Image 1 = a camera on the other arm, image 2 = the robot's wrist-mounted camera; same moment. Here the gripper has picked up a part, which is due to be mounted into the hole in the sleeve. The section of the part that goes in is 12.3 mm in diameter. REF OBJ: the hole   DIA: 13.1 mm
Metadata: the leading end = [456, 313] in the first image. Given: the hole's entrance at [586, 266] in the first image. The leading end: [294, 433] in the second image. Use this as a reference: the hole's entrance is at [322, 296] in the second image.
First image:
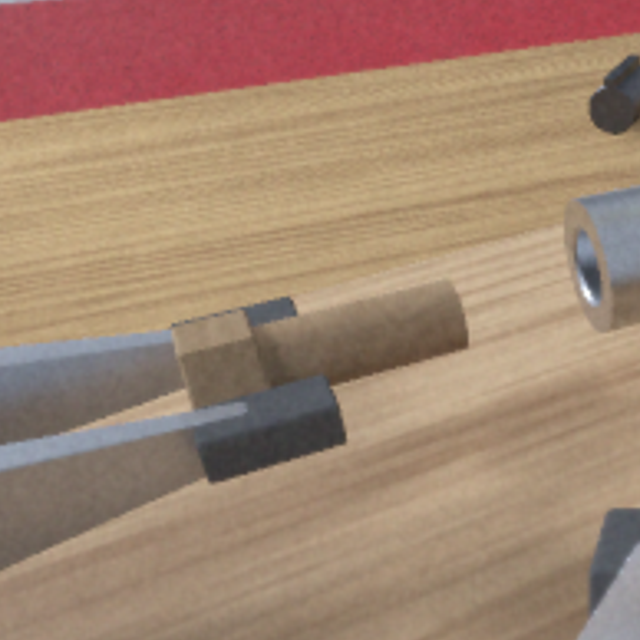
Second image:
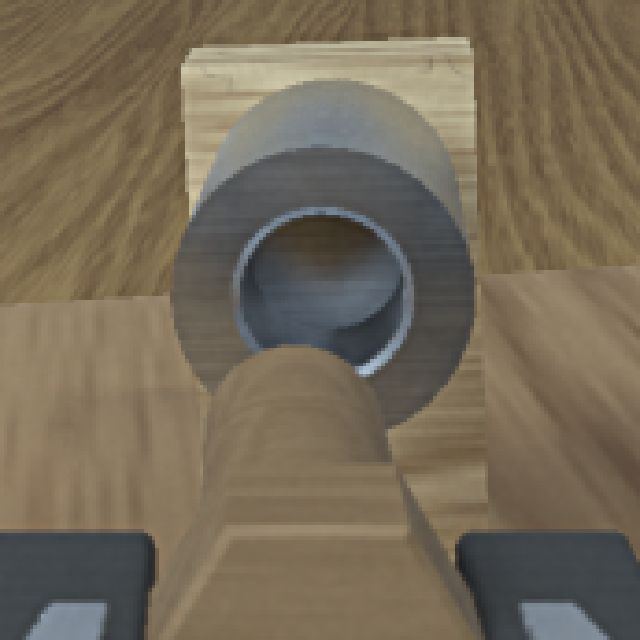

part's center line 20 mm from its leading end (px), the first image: [334, 346]
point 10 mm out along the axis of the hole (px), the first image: [531, 279]
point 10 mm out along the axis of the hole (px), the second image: [319, 329]
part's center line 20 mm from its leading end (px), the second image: [303, 531]
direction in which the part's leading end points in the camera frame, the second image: [0.00, -0.15, 0.99]
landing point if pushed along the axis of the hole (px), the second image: [305, 344]
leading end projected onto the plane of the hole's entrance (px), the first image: [585, 283]

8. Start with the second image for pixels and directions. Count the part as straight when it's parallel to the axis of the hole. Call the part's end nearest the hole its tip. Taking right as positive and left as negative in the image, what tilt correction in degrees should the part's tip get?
3.7°

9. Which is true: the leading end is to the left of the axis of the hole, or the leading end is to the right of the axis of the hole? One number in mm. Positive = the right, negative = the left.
-1.3

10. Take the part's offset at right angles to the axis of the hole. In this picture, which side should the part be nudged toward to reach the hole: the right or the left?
It should be nudged toward the right.

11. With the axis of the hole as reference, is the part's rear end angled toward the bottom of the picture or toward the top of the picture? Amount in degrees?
0.3 degrees up

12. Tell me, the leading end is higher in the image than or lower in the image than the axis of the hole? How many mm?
3.9 mm lower

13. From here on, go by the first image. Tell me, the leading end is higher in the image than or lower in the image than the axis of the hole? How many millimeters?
2.7 mm lower

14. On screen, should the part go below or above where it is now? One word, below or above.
above
